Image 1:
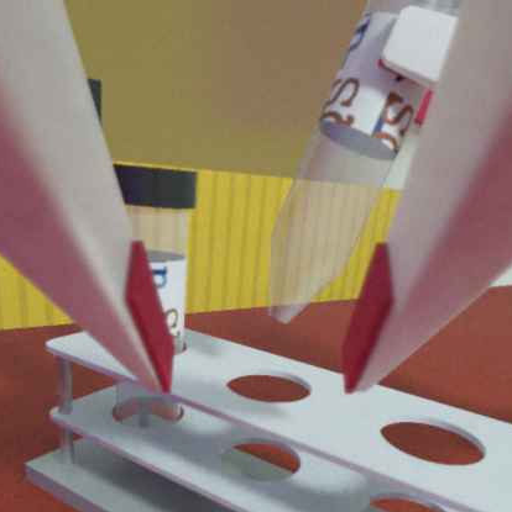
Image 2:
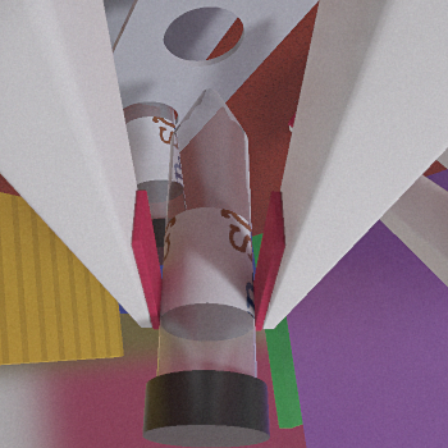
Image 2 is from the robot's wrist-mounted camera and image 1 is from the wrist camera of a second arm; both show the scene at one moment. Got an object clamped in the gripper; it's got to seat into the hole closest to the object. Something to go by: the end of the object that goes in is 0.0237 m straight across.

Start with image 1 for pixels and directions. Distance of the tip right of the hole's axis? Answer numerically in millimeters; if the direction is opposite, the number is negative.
1
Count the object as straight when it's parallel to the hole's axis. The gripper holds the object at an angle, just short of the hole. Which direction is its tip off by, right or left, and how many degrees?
Left, 17 degrees
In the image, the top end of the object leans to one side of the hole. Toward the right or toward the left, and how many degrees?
Toward the right, 17°
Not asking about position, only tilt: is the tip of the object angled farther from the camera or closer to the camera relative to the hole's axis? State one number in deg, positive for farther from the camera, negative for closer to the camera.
-8
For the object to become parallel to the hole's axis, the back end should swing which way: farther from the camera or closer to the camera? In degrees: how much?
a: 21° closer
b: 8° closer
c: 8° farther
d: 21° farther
b
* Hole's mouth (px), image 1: [268, 384]
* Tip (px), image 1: [277, 319]
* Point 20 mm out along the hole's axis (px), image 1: [275, 323]
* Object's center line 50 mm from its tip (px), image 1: [350, 154]
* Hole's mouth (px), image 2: [203, 39]
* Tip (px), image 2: [209, 96]
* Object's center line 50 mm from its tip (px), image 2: [208, 223]
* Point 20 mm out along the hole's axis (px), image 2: [211, 94]
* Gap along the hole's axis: 21 mm
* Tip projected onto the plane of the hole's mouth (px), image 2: [201, 38]
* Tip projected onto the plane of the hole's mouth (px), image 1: [270, 383]
